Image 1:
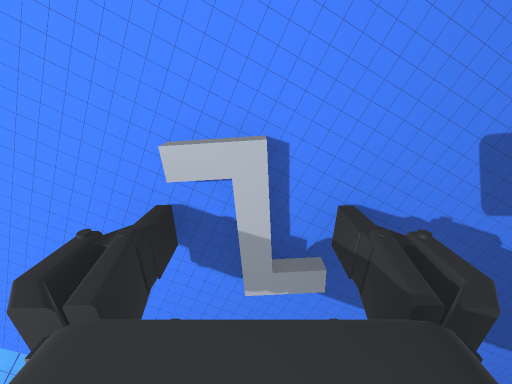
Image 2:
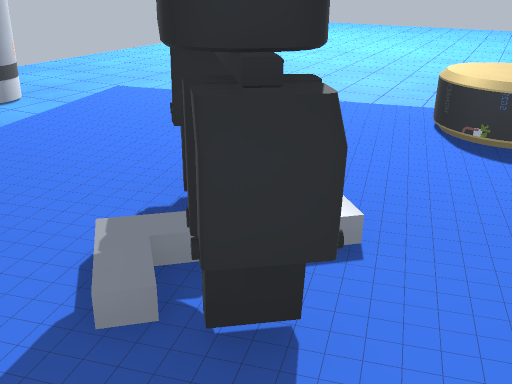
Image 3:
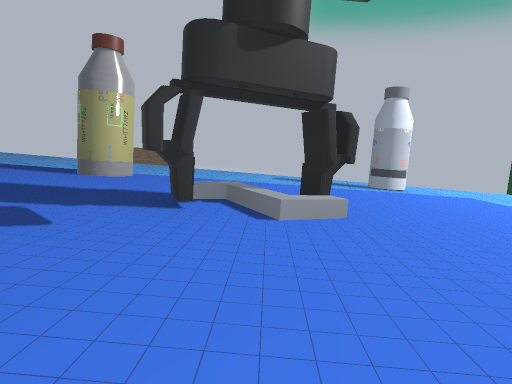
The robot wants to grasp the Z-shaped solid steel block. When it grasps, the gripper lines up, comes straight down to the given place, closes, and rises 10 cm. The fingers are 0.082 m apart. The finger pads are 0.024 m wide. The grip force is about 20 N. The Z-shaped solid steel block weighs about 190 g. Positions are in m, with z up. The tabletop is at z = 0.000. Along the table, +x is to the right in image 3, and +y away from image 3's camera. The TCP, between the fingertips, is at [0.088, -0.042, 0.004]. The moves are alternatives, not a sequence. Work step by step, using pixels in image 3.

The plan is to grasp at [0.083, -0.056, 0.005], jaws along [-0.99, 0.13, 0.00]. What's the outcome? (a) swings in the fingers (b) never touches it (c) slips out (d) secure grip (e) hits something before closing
Open fingertips: [178, 194] and [315, 206]
Their height above the table: 0.005 m
Way in: a finger hits the Z-shaped solid steel block at [316, 196].
Answer: e

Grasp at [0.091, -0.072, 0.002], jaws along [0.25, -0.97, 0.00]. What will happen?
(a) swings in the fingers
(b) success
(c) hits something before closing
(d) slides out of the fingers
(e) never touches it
Open fingertips: [242, 199] and [284, 228]
Their height above the table: 0.002 m
Way in: a finger hits the Z-shaped solid steel block at [233, 186].
Answer: c

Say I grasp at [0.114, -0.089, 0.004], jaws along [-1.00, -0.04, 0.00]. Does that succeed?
Open fingertips: [221, 209] and [387, 220]
Their height above the table: 0.004 m
Way in: clear.
The fingers overlap it by 0.006 m from their tips.
They only catch its edge, so the first finger pushes it aside.
Answer: No

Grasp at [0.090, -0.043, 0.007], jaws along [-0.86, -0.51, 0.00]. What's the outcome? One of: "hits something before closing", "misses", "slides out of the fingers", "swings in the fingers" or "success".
Open fingertips: [195, 194] and [309, 194]
Their height above the table: 0.007 m
Way in: clear.
The fingers overlap it by 0.003 m from their tips.
Width at the pads: 0.016 m
Once gripped, the pads press on it head-on.
Weight: about 190 g
Center of mass: [254, 197], 0.000 m horizontally from the middle of where it's gripped
The pads can hold that.
Answer: success
